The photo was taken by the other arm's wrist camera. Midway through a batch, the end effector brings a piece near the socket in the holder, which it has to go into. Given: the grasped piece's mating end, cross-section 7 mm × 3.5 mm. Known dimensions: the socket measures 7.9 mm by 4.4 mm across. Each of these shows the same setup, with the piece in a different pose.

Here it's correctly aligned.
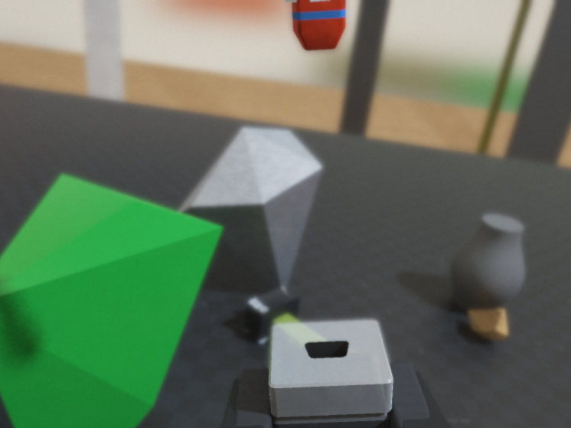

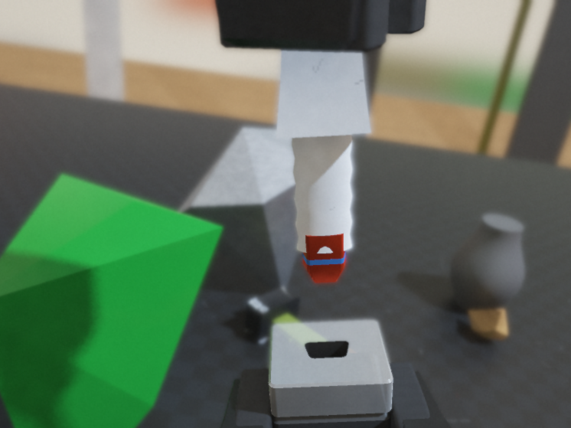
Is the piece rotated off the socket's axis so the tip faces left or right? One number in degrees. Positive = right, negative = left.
0

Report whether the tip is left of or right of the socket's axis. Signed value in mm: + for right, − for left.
0

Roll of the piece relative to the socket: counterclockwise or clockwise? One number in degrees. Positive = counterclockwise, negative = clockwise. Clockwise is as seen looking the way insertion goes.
0

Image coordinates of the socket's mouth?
[327, 349]

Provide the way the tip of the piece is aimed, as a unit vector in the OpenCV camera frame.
[0.05, 0.89, 0.45]

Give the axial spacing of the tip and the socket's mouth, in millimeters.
15

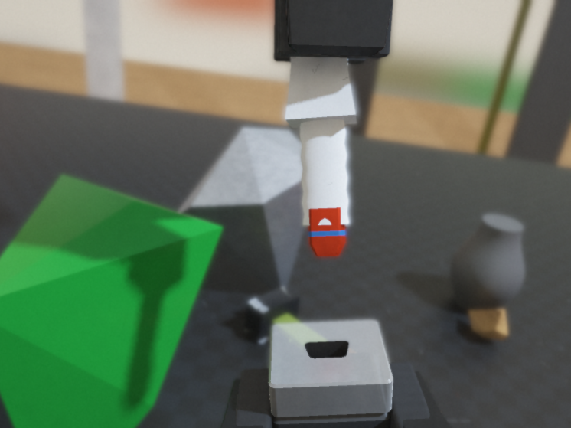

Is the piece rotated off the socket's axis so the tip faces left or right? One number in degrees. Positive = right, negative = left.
1

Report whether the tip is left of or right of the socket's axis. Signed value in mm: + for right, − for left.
0

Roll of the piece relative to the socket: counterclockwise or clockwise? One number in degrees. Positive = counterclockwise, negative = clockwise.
-8

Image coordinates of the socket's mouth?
[327, 349]

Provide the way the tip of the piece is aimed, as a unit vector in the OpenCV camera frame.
[0.03, 1.00, -0.01]

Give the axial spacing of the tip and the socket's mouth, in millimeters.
12

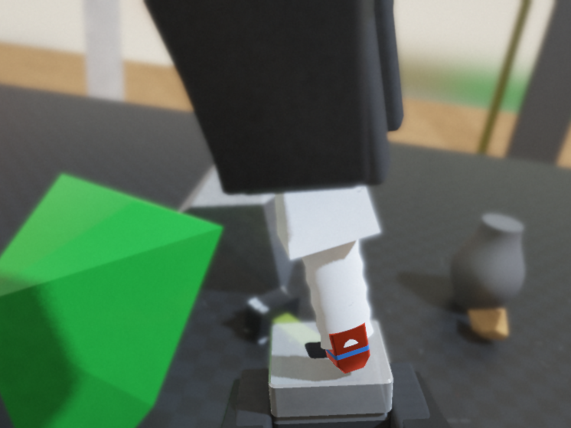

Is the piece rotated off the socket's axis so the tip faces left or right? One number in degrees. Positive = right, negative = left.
9

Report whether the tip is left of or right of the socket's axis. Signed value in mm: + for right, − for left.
4

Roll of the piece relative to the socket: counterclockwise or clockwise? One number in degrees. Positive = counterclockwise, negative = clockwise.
13

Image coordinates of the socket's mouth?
[327, 349]

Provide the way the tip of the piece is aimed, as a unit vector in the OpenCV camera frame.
[0.20, 0.87, 0.45]

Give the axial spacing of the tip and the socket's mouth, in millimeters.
2

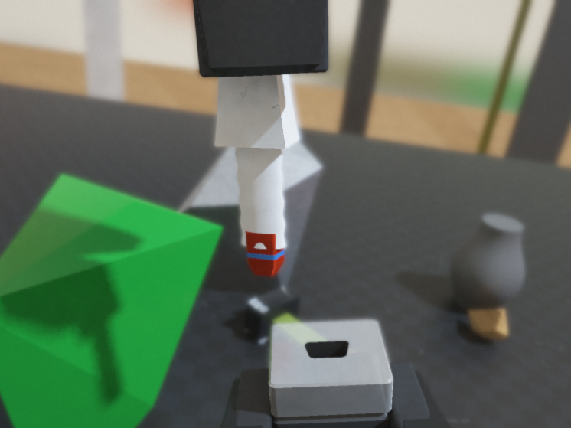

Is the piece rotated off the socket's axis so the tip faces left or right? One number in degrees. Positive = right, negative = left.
-1

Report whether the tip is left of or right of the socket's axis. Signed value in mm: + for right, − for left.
-11

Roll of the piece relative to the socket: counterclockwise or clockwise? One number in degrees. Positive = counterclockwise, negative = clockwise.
-17

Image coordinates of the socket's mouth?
[327, 349]

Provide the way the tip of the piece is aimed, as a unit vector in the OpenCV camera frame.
[0.04, 0.94, 0.35]

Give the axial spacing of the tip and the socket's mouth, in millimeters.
9

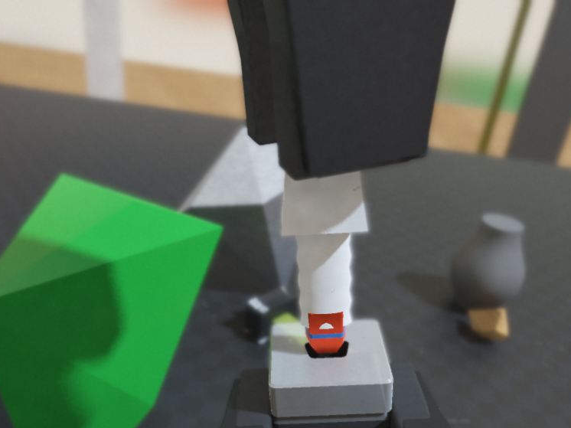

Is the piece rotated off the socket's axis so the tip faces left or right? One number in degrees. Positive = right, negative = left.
0

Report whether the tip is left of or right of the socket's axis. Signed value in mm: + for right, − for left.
0

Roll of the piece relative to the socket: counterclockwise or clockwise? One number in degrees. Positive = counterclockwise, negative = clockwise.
0

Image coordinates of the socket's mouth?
[327, 349]

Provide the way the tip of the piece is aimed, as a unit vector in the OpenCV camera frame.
[0.06, 0.89, 0.45]

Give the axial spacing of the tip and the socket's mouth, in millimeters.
0

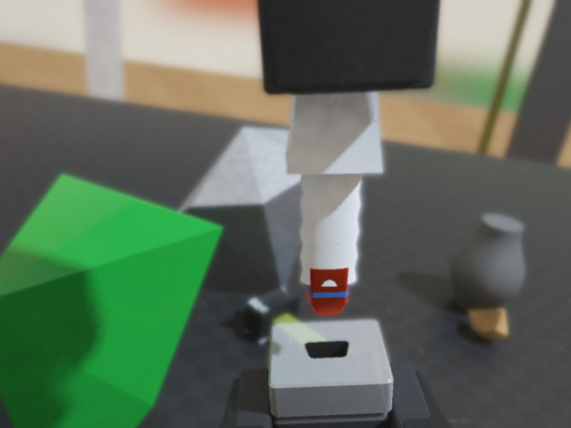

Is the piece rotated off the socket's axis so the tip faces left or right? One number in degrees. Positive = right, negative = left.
-2

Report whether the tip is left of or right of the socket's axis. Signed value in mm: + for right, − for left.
0

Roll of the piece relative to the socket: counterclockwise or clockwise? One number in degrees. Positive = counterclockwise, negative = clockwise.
1

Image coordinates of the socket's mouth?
[327, 349]

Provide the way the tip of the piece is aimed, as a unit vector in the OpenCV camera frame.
[0.01, 0.89, 0.45]

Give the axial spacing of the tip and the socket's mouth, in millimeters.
10

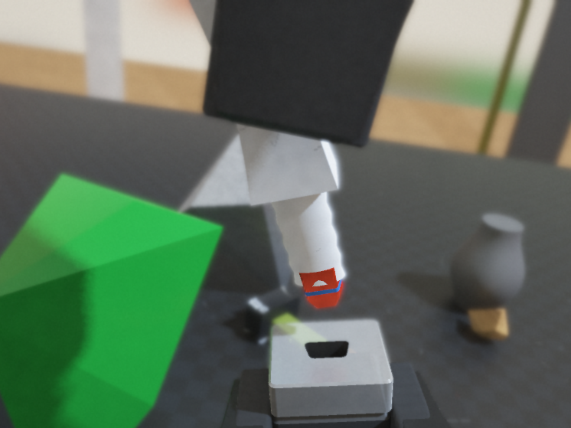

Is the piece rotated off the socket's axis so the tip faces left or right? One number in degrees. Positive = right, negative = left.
10

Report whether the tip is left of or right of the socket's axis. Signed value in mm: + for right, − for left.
0

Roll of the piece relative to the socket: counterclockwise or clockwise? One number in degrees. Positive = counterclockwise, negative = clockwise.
-3

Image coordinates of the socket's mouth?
[327, 349]

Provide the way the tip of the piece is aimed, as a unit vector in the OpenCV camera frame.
[0.23, 0.79, 0.57]

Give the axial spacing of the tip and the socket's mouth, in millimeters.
7
